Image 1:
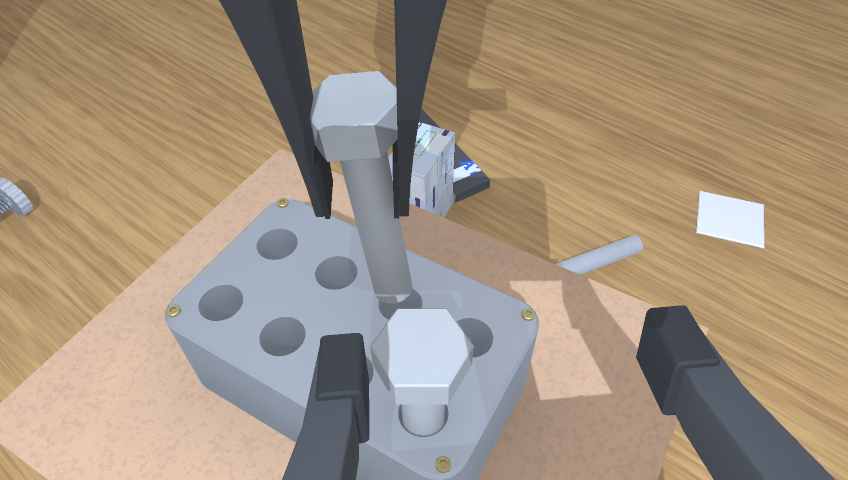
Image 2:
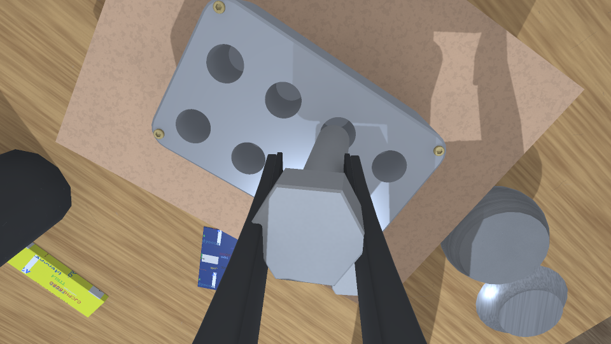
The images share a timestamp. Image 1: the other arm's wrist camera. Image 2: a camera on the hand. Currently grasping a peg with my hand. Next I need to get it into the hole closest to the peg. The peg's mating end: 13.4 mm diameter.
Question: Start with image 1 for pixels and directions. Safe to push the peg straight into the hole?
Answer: No. Tilt the peg's back end 5 degrees to the right and 3 degrees nearer to the camera, pivoting on its tip. Move the peg 2 mm to the right. Then slide it straight in.
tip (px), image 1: [393, 288]
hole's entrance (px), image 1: [400, 303]
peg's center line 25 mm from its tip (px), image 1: [382, 239]
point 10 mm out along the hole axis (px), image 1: [399, 286]
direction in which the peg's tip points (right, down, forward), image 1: [0.10, 0.67, 0.73]
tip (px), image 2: [333, 140]
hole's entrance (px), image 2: [337, 134]
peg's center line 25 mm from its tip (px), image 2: [328, 159]
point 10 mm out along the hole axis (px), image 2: [338, 141]
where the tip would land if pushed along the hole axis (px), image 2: [332, 134]
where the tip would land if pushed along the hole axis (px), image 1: [394, 303]
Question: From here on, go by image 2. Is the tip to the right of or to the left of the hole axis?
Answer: left
